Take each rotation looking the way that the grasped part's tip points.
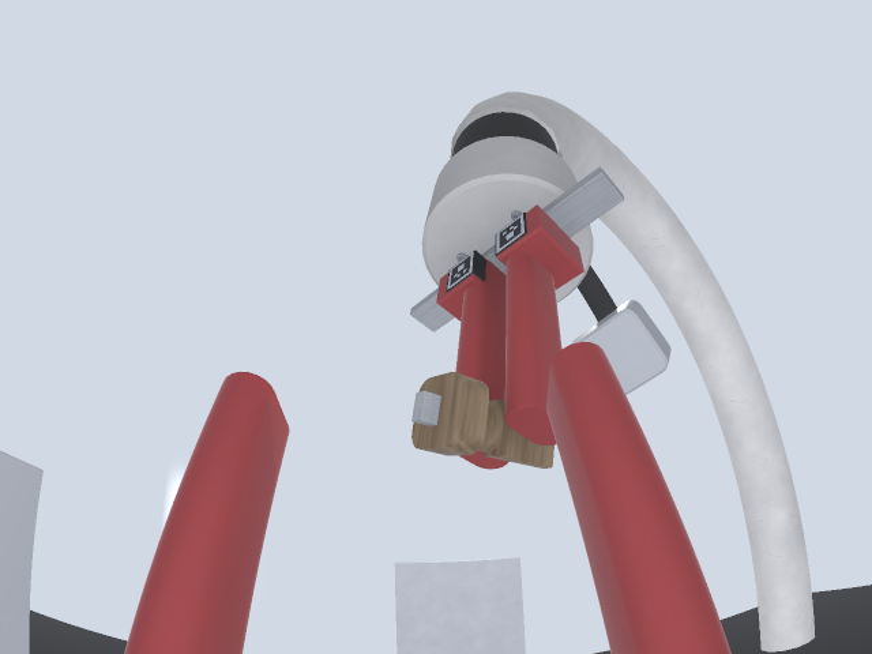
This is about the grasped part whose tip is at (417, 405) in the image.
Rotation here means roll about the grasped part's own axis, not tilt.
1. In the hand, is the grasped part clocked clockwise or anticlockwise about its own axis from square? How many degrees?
18° anticlockwise
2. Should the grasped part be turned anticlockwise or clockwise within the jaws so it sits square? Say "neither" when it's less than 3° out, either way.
clockwise
